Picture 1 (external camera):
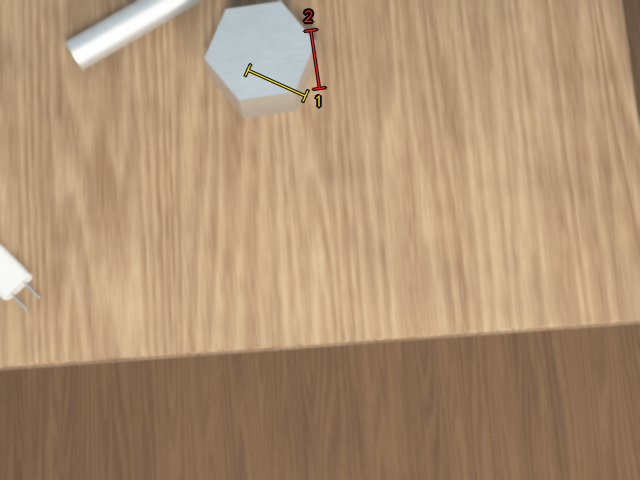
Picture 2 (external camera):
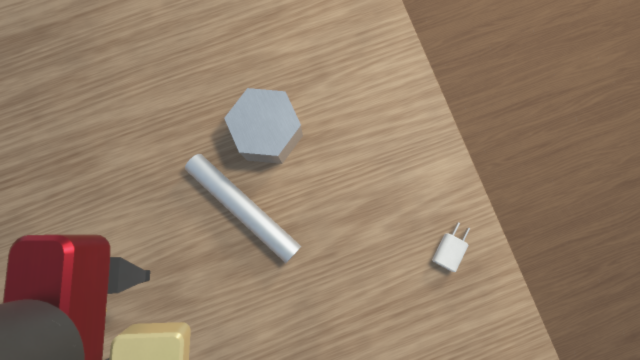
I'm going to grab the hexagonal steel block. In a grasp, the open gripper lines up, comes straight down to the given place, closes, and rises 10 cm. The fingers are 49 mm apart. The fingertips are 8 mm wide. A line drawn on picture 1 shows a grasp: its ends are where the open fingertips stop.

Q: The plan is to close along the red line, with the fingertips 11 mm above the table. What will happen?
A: It slips out as the fingers close.
